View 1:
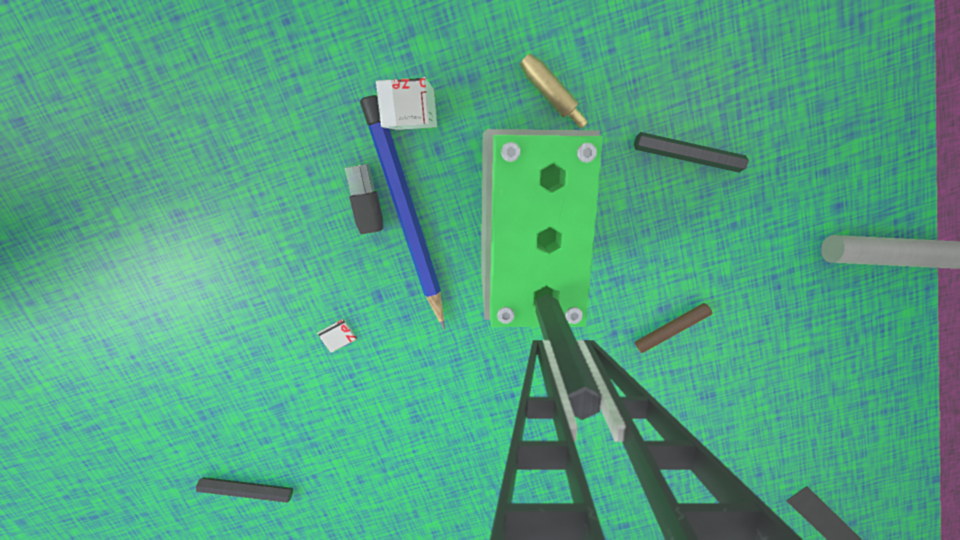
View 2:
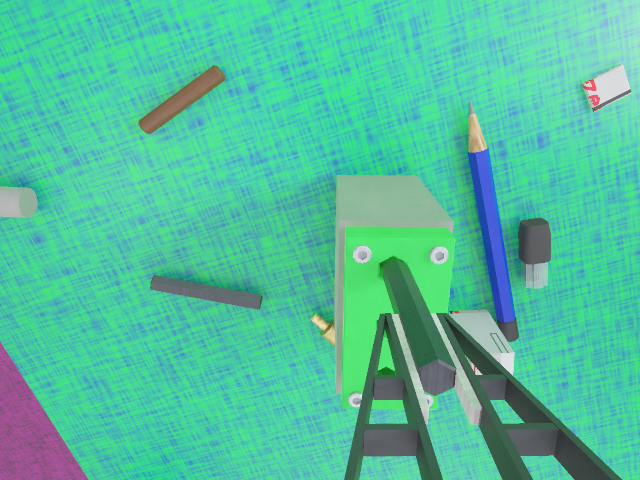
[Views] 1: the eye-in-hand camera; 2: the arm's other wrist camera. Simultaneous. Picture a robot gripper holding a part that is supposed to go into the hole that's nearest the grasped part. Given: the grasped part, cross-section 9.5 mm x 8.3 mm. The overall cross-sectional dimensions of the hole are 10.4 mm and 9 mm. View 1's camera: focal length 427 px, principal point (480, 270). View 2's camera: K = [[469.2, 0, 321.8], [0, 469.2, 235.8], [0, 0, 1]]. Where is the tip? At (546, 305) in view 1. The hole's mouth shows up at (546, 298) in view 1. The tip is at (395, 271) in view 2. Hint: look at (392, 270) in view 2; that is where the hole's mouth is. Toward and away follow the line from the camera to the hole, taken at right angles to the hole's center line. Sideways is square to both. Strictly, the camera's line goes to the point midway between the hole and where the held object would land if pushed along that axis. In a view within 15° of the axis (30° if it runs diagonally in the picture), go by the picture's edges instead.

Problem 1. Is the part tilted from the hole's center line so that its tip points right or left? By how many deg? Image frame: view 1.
Right, 1°
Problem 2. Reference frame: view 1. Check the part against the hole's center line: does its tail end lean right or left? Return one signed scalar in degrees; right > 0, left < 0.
-1
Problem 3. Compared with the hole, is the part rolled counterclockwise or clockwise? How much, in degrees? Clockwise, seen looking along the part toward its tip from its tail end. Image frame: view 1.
Counterclockwise, 1°
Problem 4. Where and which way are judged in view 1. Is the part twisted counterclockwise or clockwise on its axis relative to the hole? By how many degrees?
Counterclockwise, 1°
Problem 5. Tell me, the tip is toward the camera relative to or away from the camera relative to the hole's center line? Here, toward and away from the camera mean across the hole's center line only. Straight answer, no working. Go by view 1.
Away
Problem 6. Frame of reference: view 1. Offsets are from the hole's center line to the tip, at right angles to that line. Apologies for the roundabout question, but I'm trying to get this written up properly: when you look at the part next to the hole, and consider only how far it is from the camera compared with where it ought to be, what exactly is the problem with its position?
It's too far from the camera
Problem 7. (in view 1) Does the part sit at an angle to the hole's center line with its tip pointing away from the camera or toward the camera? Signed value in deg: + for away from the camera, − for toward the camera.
-1
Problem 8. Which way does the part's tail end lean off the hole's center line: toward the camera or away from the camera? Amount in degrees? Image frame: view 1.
Away, 1°
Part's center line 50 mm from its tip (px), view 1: (574, 378)
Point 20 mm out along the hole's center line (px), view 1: (555, 319)
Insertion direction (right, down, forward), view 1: [-0.02, -0.29, 0.96]
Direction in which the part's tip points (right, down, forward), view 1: [0.00, -0.31, 0.95]
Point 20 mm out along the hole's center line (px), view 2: (400, 296)
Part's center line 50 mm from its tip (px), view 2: (425, 350)
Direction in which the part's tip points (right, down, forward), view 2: [0.00, -0.31, 0.95]
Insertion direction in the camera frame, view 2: [0.02, -0.34, 0.94]
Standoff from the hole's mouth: 3.3 mm
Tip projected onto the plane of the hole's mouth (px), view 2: (393, 267)
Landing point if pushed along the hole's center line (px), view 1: (544, 301)
